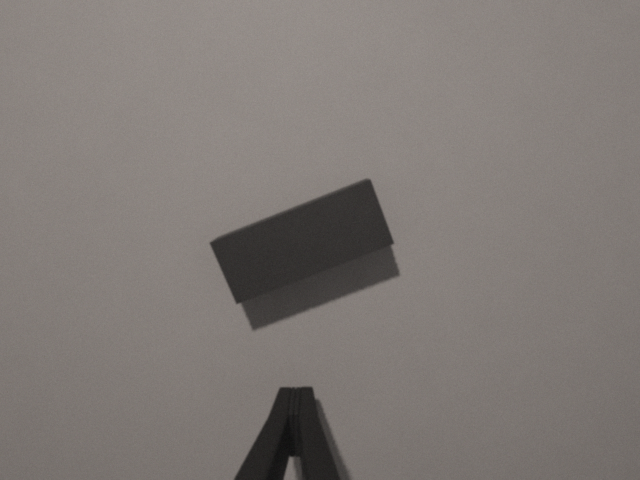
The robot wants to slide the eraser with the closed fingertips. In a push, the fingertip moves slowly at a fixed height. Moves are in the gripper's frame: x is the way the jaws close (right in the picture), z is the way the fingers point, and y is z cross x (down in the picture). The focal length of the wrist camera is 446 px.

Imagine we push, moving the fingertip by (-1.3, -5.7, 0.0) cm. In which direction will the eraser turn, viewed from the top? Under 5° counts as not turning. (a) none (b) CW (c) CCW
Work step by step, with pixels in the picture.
The push goes from (296, 406) to (253, 255).
In the picture, it goes mostly up.
The center of mass is at (302, 240).
The push's line passes left of the center of mass.
Pushing up, left of the center of mass, turns it clockwise.
Answer: b

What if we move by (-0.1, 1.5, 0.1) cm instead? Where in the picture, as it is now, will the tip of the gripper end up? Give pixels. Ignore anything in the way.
(294, 441)

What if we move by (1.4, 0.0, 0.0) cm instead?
(333, 406)
